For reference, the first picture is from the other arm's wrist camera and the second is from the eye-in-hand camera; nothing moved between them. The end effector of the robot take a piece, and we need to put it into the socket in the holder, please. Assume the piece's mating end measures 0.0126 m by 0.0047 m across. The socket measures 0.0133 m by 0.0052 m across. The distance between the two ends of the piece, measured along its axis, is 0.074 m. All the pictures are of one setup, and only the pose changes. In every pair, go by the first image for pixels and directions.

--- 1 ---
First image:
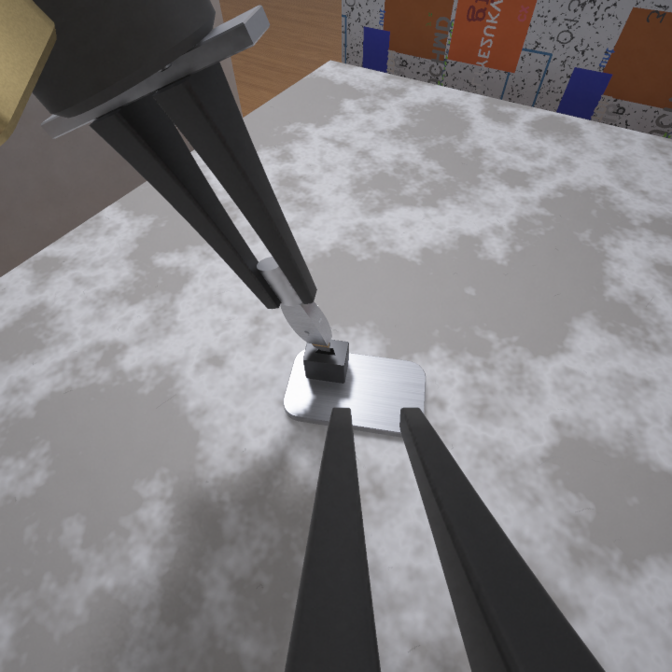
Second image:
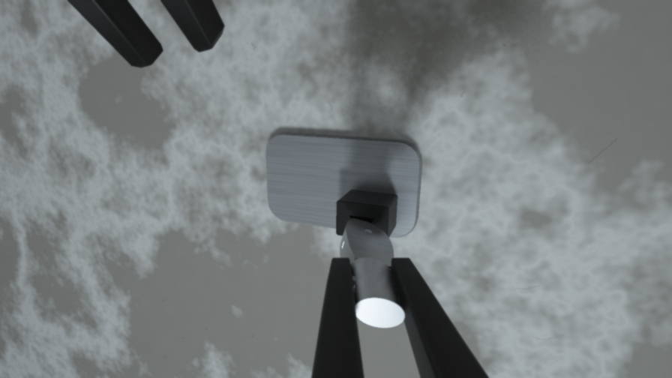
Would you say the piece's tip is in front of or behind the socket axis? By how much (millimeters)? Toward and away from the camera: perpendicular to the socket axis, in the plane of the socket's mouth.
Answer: 0 mm

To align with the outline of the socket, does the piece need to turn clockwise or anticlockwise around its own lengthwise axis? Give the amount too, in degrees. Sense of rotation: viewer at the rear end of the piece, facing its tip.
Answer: 15 degrees anticlockwise

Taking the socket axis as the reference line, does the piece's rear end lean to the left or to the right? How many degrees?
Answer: 20 degrees left

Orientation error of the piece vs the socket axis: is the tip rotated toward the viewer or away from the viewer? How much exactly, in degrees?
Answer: 7 degrees toward

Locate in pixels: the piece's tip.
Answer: [326, 349]

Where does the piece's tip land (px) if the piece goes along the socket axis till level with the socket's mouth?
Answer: [326, 350]

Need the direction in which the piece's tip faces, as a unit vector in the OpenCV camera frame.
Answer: [0.37, 0.61, 0.70]

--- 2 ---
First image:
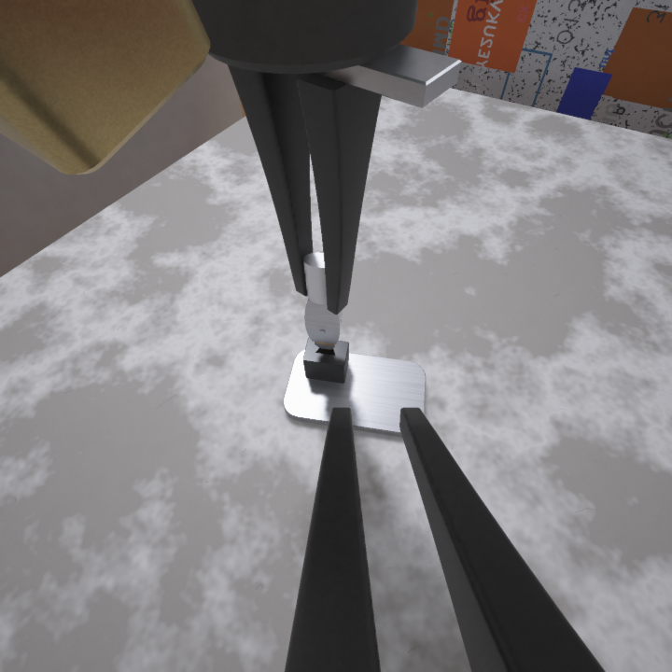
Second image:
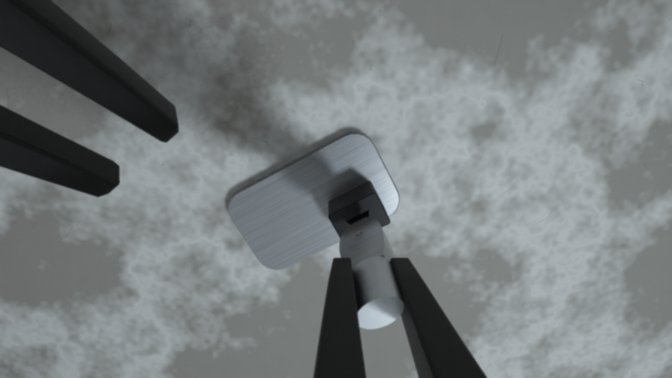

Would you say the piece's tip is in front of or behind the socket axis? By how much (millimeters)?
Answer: 0 mm

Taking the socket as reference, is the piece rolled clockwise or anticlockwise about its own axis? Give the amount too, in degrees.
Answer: 0 degrees

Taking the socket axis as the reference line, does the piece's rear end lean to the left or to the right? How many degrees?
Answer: 0 degrees

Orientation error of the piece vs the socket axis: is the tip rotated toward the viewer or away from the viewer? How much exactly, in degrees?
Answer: 0 degrees

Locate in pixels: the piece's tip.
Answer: [325, 347]

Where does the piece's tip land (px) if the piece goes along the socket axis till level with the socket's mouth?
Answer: [326, 350]

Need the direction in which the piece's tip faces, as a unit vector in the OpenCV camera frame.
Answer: [0.02, 0.59, 0.81]

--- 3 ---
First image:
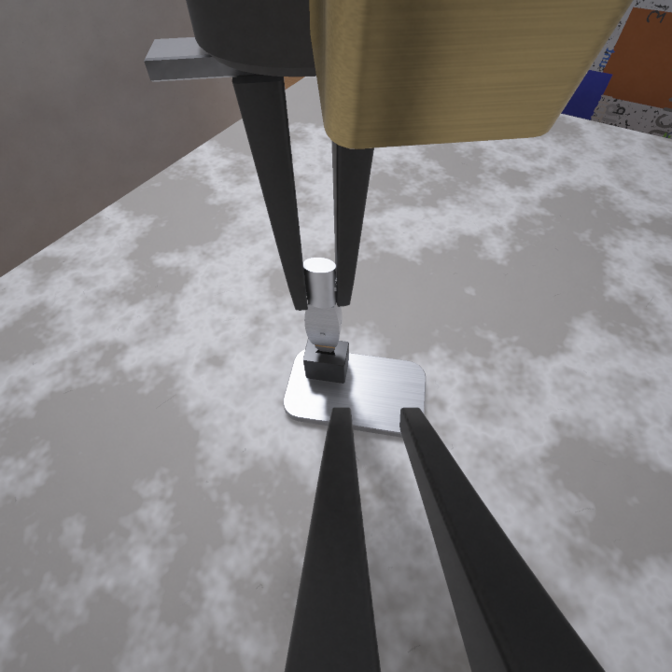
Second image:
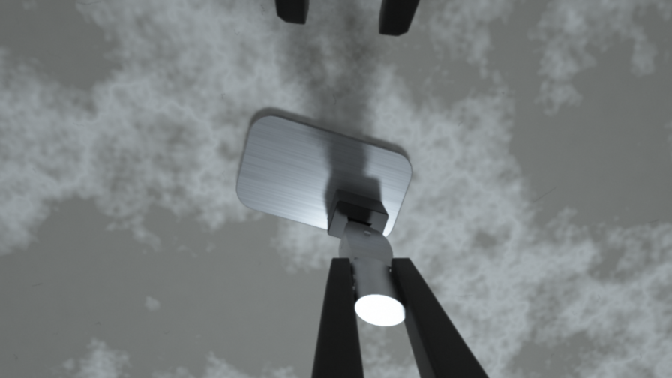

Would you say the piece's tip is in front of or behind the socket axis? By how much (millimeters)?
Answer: 0 mm

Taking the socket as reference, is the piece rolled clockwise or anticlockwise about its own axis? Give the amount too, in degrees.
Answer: 0 degrees

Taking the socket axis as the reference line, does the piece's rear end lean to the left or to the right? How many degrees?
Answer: 0 degrees

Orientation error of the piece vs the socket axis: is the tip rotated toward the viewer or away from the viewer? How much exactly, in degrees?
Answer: 0 degrees

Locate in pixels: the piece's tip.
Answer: [326, 349]

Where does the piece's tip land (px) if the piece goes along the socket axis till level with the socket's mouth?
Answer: [326, 350]

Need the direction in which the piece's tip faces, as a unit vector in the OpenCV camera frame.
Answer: [0.02, 0.58, 0.81]
